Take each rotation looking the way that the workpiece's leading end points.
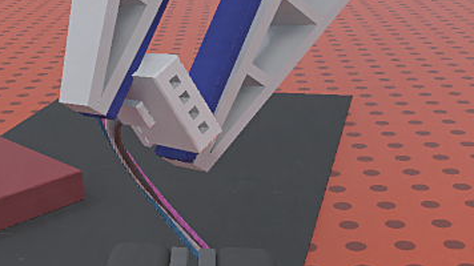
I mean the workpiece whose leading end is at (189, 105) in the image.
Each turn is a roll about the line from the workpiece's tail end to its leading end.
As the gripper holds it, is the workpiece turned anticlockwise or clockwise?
anticlockwise

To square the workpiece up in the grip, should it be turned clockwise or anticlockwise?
clockwise
